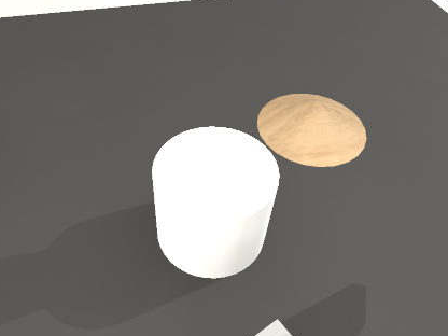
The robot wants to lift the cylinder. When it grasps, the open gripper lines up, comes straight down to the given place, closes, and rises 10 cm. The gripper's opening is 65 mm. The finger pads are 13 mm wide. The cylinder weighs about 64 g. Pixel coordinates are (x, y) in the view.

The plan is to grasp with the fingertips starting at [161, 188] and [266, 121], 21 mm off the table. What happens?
A finger hits the cylinder on the way in.
